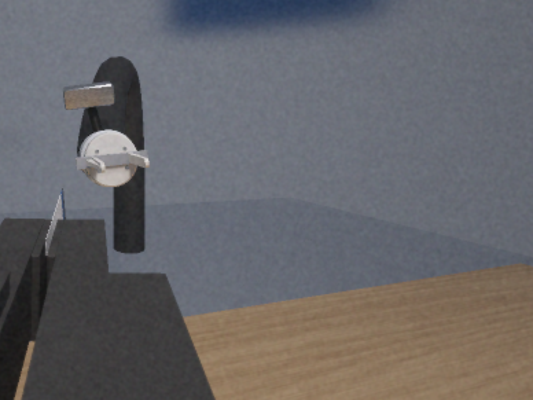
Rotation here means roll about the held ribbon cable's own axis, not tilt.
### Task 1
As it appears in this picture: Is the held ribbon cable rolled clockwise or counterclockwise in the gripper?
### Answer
counterclockwise

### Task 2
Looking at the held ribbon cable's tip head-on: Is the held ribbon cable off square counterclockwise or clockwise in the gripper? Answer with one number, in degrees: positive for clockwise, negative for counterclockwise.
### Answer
5.4
